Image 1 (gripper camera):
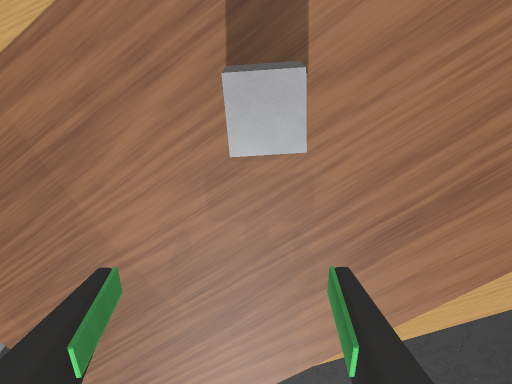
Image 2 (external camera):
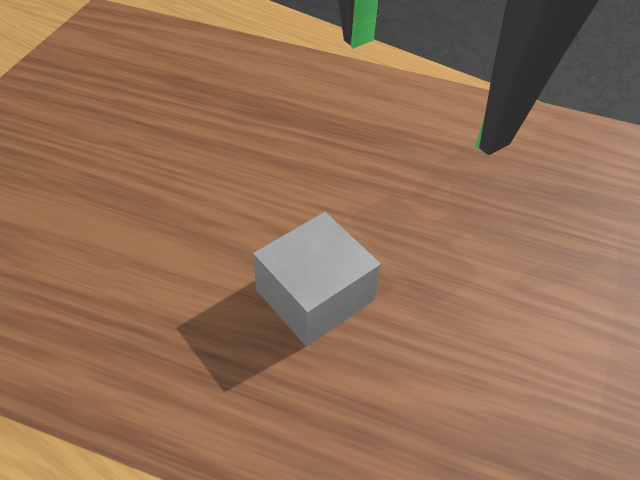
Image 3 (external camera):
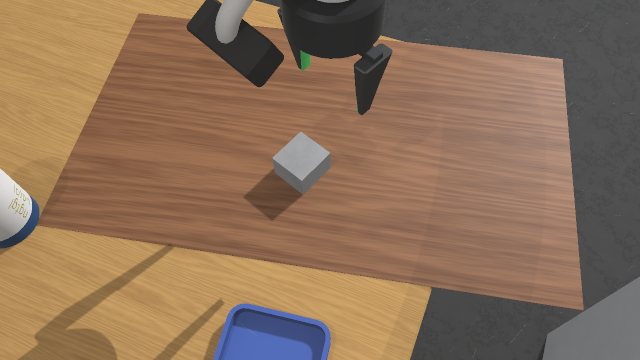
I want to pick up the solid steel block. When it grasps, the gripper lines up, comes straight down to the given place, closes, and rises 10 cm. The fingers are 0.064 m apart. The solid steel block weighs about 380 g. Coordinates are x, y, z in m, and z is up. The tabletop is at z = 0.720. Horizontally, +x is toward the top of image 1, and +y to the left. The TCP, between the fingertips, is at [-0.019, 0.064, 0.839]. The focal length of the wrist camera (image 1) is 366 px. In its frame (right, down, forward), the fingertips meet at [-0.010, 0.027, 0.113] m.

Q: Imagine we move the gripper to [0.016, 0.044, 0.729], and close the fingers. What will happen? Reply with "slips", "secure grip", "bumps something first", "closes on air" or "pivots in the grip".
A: secure grip

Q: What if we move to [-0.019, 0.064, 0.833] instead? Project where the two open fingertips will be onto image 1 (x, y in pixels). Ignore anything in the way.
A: [127, 266] and [324, 265]

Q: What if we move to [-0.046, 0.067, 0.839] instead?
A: [125, 342] and [314, 341]

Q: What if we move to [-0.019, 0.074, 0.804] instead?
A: [124, 222] and [286, 221]

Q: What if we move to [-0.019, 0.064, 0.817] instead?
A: [140, 240] and [317, 240]

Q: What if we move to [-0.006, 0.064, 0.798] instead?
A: [149, 185] and [312, 184]

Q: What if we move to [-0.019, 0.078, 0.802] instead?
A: [116, 220] and [276, 219]

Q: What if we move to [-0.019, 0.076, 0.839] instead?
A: [81, 279] and [289, 278]
